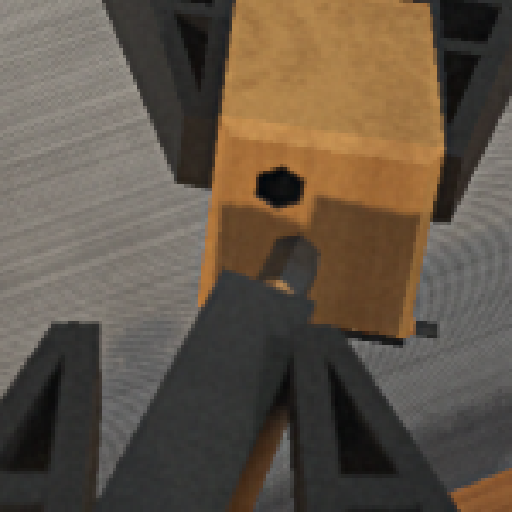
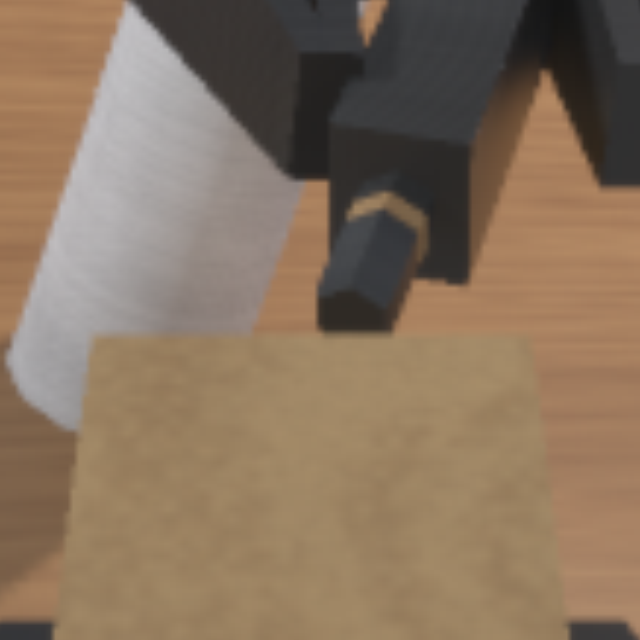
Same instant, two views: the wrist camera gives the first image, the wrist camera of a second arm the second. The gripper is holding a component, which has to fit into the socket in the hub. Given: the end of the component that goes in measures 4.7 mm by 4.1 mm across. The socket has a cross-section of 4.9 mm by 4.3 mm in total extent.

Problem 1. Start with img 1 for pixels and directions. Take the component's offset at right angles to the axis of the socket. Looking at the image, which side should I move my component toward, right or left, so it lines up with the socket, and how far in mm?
Left, 2.0 mm

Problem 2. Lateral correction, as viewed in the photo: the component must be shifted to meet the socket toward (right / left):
Left

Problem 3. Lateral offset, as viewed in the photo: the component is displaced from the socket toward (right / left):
Right

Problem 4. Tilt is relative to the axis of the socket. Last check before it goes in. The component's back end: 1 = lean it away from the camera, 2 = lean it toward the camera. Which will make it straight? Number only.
1

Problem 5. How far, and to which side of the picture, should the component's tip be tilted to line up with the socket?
16° to the left

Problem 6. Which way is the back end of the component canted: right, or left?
It's canted left.
